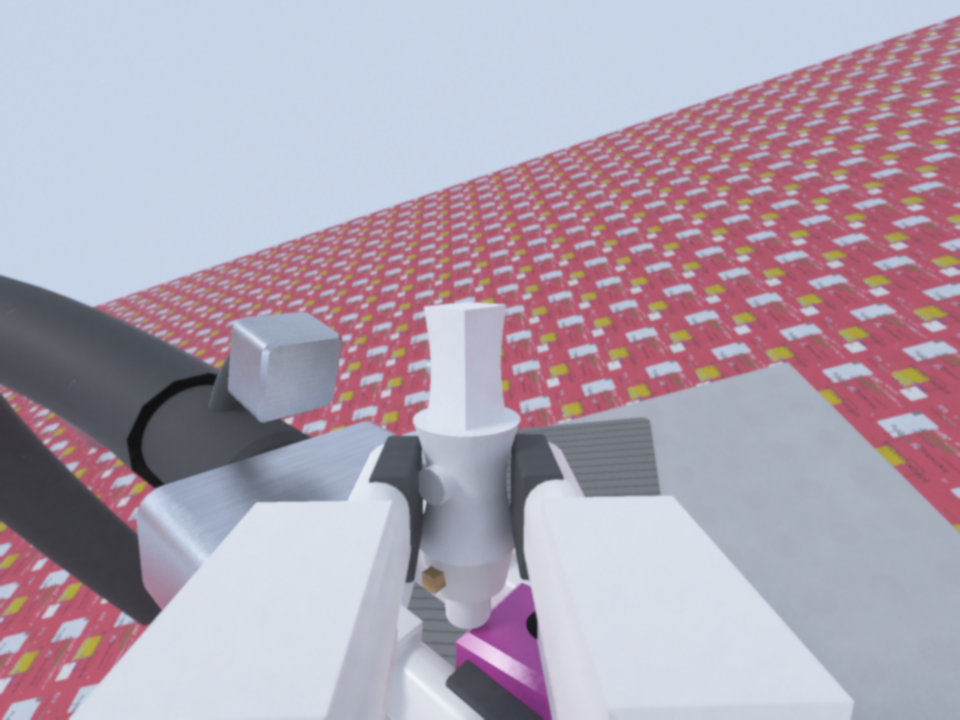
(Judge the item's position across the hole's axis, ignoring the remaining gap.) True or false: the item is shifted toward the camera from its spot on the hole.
False
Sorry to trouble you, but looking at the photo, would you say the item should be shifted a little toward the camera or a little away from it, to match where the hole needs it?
toward
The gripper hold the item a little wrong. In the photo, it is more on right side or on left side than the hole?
Left side
